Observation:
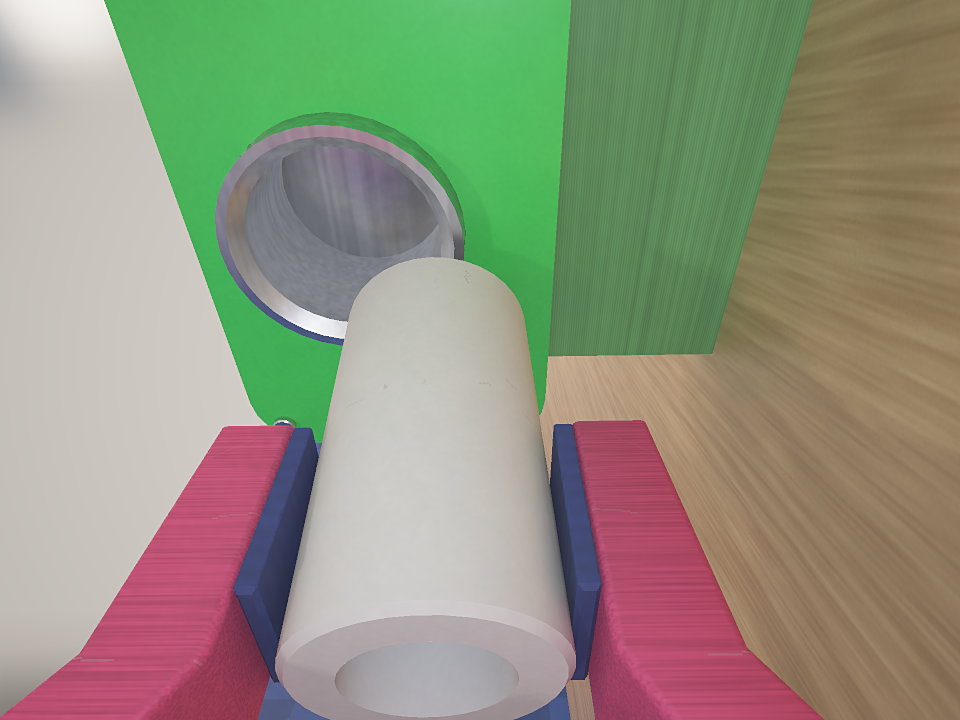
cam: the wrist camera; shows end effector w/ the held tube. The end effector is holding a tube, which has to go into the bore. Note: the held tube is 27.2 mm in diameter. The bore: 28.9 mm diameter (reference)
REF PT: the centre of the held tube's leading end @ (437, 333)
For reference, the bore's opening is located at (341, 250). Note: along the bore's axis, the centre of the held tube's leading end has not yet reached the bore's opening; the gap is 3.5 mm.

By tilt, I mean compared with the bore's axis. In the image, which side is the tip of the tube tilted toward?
Left
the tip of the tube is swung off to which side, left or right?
left
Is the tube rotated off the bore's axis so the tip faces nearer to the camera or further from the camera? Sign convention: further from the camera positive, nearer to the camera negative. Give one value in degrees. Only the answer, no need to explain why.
-1
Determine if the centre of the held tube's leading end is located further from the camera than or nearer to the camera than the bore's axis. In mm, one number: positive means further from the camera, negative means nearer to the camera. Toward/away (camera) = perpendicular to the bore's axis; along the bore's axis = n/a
8.5
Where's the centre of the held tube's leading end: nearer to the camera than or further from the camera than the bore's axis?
Further
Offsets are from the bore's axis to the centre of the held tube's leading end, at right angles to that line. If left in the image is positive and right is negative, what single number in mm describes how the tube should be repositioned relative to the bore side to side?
+16.5 mm
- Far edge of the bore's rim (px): (330, 326)
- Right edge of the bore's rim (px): (438, 272)
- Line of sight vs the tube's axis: 38°
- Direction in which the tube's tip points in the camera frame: [-0.04, -0.65, 0.76]
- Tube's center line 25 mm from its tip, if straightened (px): (425, 455)
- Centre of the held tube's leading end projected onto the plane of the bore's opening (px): (438, 320)
